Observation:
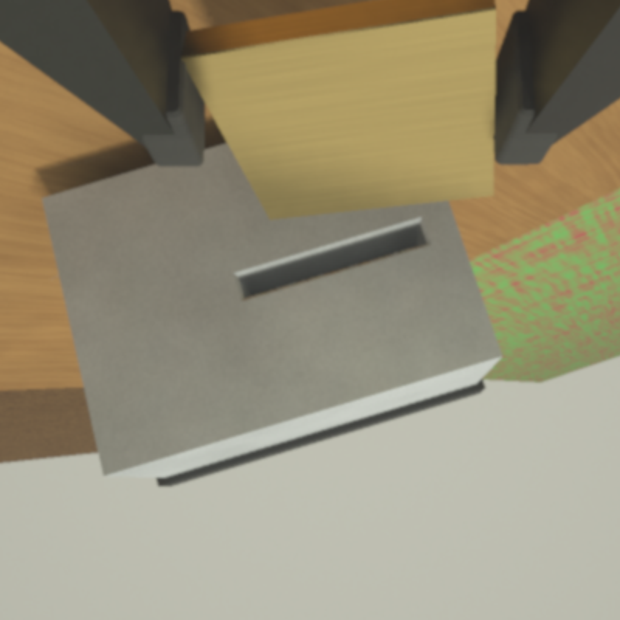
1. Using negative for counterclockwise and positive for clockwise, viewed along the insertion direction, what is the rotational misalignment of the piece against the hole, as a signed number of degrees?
+15.3°

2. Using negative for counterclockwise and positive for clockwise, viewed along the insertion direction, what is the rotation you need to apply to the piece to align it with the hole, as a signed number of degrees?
-15.3°

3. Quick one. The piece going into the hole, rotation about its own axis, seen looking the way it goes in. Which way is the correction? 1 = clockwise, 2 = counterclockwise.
2

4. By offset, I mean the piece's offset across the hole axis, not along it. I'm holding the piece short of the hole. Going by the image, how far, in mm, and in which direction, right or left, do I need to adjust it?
10.4 mm, left

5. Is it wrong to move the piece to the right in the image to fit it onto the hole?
Yes

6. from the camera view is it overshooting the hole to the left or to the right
to the right

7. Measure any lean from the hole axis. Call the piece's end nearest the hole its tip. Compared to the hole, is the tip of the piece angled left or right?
Right.

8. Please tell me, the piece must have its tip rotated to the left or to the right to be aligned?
To the left.

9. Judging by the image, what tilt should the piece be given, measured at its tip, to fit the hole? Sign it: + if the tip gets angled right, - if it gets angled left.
-7.1°

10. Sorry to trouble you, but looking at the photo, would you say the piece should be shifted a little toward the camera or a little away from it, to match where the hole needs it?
toward

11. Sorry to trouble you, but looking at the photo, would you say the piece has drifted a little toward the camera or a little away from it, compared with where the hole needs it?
away

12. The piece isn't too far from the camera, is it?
Yes, it is.

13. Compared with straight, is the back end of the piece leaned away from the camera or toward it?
Away from the camera

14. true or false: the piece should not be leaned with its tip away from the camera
false

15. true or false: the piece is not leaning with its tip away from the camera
true
